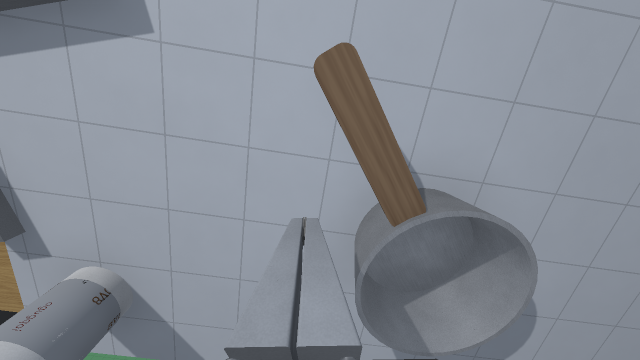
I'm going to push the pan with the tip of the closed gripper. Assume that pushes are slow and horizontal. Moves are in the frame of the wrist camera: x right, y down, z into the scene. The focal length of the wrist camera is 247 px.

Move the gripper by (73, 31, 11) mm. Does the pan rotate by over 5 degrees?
No.

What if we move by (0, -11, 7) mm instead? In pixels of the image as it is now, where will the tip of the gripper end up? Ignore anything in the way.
(305, 202)

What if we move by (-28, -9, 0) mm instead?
(258, 207)

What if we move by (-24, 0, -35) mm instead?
(247, 235)

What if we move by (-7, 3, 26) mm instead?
(296, 219)

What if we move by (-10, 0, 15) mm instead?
(291, 218)

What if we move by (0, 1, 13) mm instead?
(306, 219)

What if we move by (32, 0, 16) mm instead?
(354, 217)

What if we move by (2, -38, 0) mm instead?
(308, 157)
